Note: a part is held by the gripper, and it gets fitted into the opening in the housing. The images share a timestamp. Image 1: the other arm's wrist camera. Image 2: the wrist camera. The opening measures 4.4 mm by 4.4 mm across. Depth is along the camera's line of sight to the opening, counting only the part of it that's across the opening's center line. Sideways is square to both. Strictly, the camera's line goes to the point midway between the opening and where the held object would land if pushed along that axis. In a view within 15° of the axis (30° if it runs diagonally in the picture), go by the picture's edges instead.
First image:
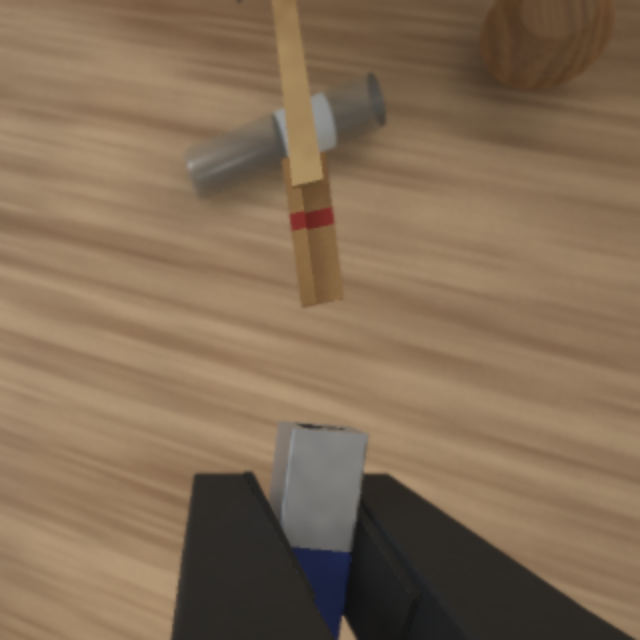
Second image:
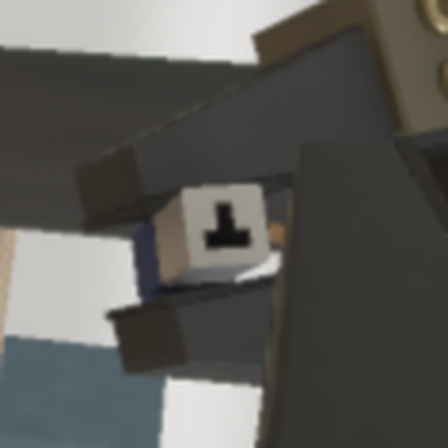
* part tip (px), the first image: (322, 303)
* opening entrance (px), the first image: (321, 427)
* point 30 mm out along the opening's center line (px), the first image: (363, 117)
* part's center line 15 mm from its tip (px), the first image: (302, 147)
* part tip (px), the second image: (293, 220)
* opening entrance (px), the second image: (225, 225)
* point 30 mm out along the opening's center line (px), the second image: (334, 150)
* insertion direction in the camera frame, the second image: [-0.03, 0.24, 0.97]
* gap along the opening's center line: 12.3 mm
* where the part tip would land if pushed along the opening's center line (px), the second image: (251, 245)
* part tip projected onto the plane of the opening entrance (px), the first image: (306, 428)
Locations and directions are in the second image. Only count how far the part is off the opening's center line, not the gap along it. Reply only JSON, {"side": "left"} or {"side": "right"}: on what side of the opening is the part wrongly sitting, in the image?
{"side": "right"}
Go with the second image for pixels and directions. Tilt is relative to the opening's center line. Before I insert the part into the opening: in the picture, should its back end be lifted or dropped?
Lifted
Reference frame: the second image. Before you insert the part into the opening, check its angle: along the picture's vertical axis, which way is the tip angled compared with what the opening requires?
Up
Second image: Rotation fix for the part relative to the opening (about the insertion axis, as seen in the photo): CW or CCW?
CCW
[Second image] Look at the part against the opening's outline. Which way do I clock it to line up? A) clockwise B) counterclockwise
B
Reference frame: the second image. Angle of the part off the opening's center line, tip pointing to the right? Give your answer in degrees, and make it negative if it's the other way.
3
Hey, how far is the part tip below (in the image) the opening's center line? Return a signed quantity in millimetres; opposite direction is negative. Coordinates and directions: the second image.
1.9
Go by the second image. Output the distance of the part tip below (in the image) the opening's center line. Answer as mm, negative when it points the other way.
1.9
